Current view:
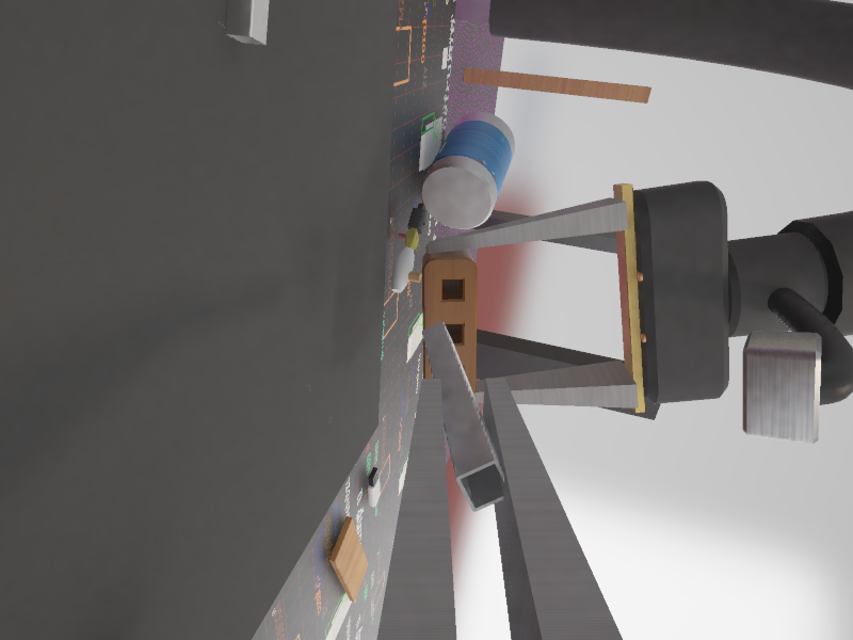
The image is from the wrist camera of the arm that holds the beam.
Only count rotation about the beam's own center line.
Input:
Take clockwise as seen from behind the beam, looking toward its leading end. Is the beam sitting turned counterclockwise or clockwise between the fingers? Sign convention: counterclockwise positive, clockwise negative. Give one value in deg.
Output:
24

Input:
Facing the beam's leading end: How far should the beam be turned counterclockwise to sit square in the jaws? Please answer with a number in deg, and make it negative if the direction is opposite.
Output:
24
